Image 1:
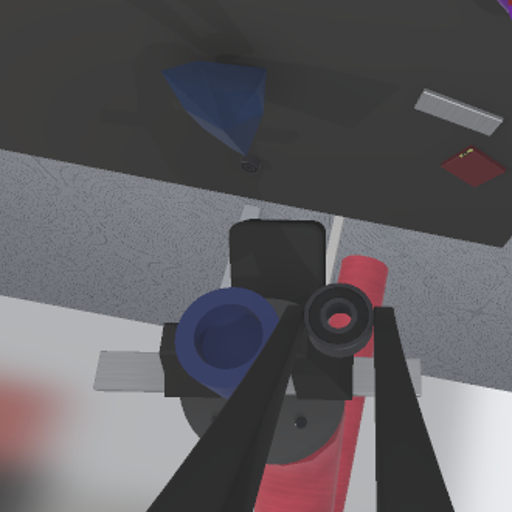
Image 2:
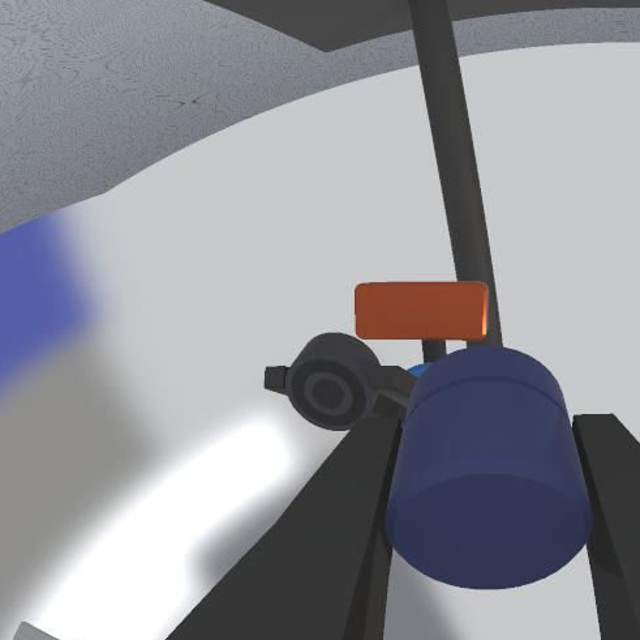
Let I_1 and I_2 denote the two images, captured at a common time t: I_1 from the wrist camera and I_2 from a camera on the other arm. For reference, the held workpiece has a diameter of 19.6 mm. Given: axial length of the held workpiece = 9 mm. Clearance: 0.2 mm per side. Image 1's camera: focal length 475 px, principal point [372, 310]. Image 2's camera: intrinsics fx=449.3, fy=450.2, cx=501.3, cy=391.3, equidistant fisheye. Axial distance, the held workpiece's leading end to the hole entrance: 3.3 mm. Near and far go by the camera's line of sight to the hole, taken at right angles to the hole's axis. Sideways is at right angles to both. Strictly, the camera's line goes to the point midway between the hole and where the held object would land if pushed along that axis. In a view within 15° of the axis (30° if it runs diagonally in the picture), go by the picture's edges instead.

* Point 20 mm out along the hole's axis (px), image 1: [210, 314]
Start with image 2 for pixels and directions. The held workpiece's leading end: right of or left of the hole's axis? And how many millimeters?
Left, 32 mm
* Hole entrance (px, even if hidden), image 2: [486, 415]
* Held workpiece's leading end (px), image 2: [327, 394]
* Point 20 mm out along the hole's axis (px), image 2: [486, 363]
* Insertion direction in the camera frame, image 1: [-0.06, 0.32, 0.94]
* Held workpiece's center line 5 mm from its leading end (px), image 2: [335, 380]
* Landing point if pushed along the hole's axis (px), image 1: [340, 328]
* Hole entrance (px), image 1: [228, 335]
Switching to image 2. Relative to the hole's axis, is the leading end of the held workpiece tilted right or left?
Left
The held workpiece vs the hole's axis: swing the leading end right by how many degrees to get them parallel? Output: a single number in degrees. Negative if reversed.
2
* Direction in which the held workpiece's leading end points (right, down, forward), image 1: [-0.02, 0.33, 0.94]
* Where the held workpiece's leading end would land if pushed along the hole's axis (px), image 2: [323, 403]
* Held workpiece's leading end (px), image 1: [340, 324]
